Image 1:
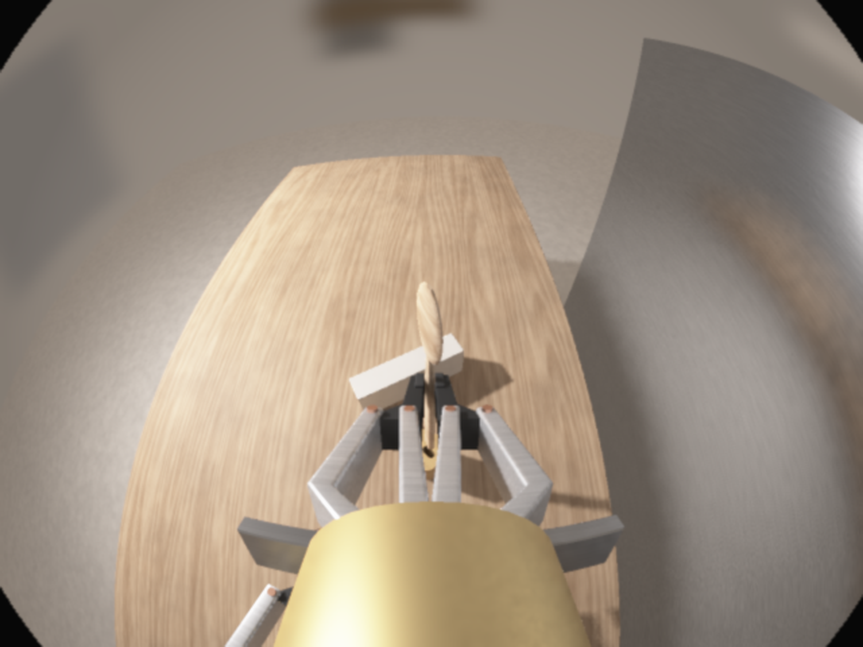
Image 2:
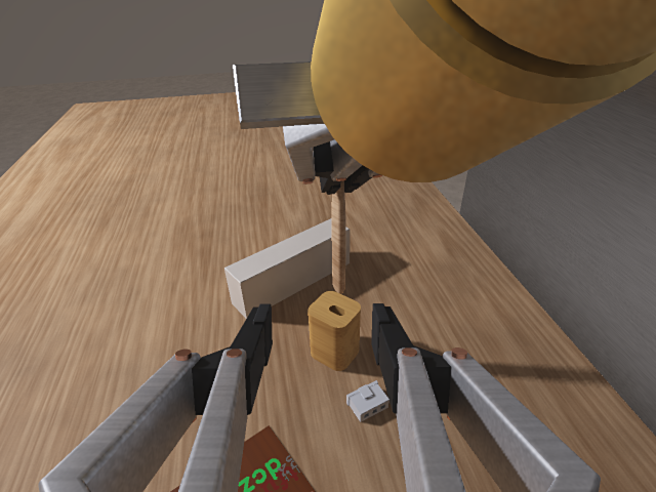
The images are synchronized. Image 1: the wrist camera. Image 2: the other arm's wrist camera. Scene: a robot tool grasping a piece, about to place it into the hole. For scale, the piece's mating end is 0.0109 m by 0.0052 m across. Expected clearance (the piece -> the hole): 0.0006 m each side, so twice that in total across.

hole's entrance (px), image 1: (428, 451)
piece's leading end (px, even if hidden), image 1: (429, 445)
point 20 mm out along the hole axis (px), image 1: (427, 444)
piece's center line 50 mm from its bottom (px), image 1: (429, 414)
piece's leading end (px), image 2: (338, 291)
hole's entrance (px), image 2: (337, 310)
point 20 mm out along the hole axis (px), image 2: (337, 287)
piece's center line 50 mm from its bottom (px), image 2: (338, 221)
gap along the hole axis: 16.2 mm
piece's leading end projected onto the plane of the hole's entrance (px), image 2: (339, 309)
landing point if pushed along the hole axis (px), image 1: (430, 450)

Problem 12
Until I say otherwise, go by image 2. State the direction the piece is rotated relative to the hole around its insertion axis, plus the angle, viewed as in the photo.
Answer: clockwise, 22.9°

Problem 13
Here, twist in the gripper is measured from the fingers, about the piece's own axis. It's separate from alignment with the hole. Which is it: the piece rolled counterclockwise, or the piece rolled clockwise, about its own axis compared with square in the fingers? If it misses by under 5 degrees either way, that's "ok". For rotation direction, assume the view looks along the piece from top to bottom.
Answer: counterclockwise

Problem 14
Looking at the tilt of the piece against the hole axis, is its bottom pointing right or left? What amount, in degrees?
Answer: 0.0 degrees

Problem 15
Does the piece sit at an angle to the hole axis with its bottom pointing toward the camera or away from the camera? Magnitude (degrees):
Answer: toward, 5.8 degrees

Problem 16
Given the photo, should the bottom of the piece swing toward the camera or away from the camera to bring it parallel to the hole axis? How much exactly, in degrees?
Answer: away, 5.8 degrees

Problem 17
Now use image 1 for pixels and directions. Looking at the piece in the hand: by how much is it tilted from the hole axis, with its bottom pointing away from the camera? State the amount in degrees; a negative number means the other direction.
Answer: -5.5

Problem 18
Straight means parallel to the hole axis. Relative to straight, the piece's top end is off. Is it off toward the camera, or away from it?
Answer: away
